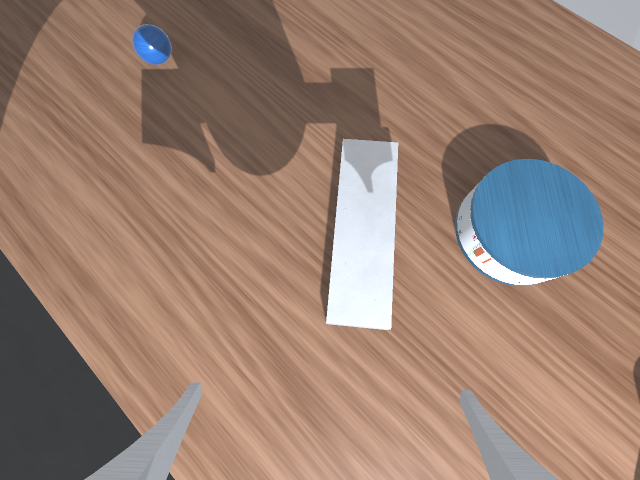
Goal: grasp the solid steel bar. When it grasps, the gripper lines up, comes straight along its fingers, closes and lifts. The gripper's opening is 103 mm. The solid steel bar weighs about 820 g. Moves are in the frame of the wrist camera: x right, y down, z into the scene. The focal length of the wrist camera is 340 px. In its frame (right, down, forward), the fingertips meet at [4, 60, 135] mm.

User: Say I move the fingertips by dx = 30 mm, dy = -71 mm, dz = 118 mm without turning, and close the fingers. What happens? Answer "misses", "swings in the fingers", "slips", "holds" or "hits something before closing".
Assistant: holds
